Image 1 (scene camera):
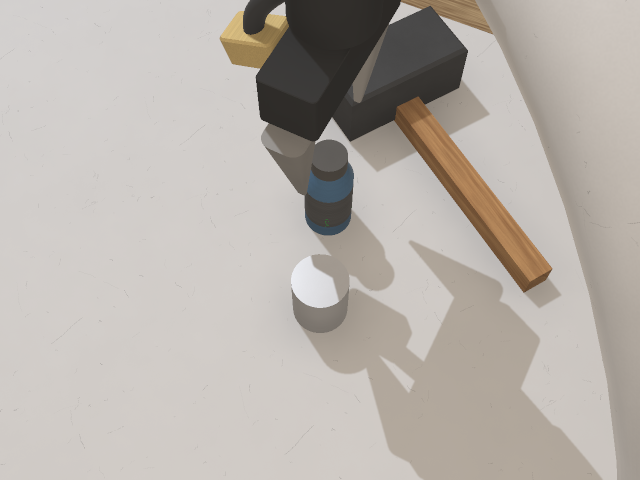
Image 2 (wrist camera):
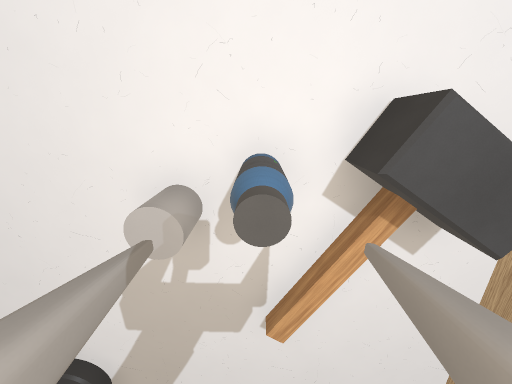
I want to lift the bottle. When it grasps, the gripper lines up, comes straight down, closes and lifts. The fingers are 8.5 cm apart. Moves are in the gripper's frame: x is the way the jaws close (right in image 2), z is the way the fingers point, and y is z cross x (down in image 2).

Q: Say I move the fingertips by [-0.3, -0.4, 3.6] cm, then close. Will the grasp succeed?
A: Yes

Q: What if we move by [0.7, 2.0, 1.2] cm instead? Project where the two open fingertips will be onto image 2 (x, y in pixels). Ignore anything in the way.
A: [184, 267] and [359, 270]

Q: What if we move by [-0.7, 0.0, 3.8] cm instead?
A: [173, 207] and [320, 209]
